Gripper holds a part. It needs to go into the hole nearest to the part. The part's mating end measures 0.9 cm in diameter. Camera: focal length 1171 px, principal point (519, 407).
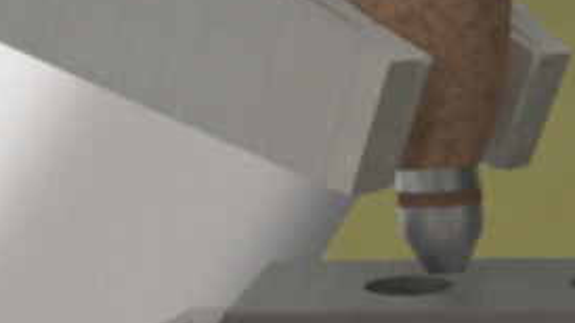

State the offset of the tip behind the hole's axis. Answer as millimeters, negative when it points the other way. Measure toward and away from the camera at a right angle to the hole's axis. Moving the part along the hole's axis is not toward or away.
0.9

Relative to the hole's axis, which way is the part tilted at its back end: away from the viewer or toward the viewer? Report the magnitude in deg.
away, 2 deg

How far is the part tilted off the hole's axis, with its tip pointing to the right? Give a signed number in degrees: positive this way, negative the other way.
3

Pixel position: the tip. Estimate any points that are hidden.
(446, 271)

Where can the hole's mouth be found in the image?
(409, 285)

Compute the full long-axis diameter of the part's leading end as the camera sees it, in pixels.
40 px

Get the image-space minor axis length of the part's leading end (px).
7 px

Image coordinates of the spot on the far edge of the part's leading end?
(446, 268)

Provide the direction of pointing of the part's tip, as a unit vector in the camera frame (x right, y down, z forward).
[0.06, 0.96, 0.28]

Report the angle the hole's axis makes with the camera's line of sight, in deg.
78 deg

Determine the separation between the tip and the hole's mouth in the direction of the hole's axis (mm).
1.3 mm

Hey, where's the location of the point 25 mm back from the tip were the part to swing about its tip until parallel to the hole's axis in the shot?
(440, 29)

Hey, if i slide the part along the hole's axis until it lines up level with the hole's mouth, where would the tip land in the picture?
(446, 282)
